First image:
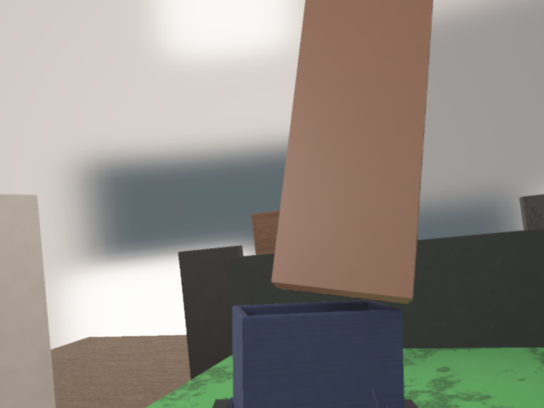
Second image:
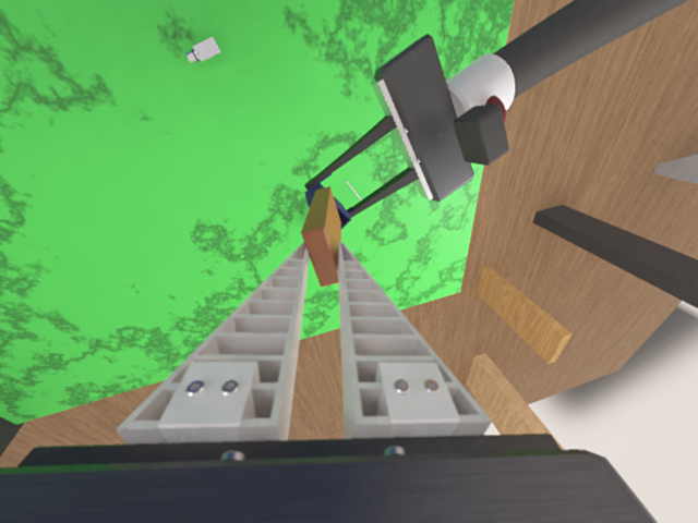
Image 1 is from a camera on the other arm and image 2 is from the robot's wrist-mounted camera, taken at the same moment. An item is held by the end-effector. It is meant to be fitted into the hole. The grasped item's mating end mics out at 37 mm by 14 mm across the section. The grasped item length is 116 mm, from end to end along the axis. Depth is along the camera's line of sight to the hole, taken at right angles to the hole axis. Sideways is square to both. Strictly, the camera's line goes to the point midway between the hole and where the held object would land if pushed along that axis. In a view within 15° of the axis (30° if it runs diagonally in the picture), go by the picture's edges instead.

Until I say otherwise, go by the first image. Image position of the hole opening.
(313, 307)
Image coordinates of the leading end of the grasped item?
(342, 296)
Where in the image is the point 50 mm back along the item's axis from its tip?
(358, 123)
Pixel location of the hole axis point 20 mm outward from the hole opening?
(312, 235)
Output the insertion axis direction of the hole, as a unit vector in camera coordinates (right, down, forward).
[0.01, 1.00, -0.06]
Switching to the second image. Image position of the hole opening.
(330, 212)
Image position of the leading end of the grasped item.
(328, 206)
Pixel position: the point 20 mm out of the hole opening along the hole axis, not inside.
(333, 220)
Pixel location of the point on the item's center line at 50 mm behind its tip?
(326, 223)
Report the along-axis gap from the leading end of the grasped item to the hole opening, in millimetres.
3.4 mm
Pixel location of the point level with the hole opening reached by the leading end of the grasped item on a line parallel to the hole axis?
(328, 205)
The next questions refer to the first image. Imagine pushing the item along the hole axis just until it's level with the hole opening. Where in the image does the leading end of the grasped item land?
(342, 308)
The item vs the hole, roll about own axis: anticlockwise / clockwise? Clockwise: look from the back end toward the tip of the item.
clockwise
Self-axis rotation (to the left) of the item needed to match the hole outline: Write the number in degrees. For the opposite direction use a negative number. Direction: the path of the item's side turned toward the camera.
-29
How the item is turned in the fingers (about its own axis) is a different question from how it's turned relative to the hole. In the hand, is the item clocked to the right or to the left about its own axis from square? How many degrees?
right, 19°
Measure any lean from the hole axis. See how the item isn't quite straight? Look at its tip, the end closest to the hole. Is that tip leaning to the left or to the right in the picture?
Left
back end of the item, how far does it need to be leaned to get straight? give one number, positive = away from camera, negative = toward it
-8°
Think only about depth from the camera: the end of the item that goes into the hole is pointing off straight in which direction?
Toward the camera
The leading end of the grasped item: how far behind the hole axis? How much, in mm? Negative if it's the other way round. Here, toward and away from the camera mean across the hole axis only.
-1.4
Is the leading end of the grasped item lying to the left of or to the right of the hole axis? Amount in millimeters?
right, 7.9 mm
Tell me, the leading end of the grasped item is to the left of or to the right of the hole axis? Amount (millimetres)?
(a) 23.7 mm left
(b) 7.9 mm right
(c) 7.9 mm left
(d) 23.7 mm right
b
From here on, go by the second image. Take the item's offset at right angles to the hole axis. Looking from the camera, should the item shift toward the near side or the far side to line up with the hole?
Far side
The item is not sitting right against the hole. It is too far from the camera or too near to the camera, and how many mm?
Too near to the camera, by 7.9 mm.
